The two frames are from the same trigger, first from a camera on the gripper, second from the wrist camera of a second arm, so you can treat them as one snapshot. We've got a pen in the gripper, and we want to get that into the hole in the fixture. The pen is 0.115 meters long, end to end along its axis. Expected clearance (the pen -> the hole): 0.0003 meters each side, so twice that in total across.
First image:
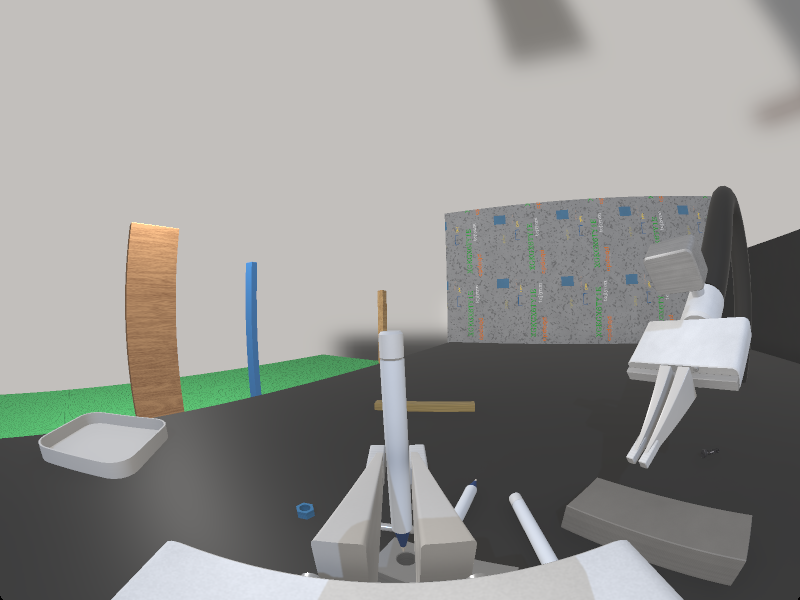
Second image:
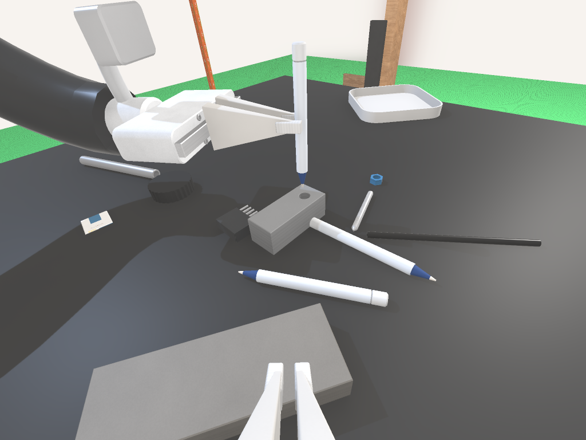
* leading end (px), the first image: (403, 550)
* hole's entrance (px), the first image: (406, 558)
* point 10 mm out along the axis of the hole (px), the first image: (406, 546)
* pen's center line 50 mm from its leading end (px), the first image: (398, 474)
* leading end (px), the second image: (302, 187)
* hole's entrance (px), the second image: (304, 195)
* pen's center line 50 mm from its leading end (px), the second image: (301, 135)
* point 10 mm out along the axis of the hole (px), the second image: (303, 186)
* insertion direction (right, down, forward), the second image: [0.06, 0.77, 0.64]
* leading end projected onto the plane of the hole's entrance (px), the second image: (302, 194)
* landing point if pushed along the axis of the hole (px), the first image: (403, 560)

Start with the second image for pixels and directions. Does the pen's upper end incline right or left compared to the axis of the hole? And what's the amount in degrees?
right, 1.0°

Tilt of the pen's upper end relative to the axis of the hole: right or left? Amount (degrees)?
right, 1.0°

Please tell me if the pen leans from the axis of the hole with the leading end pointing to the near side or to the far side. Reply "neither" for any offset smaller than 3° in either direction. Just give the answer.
neither

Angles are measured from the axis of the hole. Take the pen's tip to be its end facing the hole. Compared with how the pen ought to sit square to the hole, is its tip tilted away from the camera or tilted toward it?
Toward it

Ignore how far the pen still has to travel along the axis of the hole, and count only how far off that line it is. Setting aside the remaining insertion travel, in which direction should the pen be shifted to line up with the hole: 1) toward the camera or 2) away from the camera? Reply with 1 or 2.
1

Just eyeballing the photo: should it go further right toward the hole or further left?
It should go further right.

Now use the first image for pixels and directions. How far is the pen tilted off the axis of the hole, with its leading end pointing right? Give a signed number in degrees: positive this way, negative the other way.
2.0
